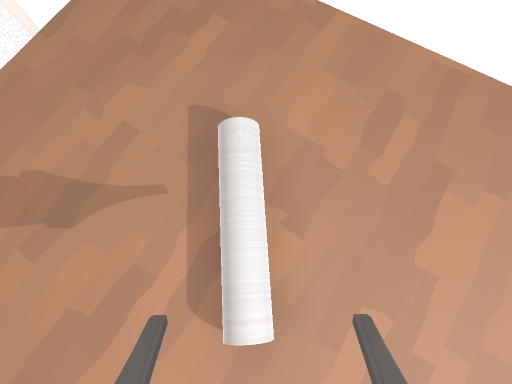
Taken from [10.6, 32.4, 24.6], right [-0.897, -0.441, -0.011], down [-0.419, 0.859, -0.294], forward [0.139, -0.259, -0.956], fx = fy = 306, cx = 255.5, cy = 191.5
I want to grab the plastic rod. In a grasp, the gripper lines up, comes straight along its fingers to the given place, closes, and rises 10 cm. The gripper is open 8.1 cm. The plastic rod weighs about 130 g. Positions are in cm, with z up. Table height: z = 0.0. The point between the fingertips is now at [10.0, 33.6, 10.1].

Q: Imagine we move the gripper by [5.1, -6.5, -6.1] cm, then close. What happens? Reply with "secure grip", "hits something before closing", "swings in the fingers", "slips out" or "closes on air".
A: closes on air

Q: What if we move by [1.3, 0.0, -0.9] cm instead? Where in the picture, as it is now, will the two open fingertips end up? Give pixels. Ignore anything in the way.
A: [148, 302] and [320, 302]

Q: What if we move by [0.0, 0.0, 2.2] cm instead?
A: [150, 324] and [370, 323]
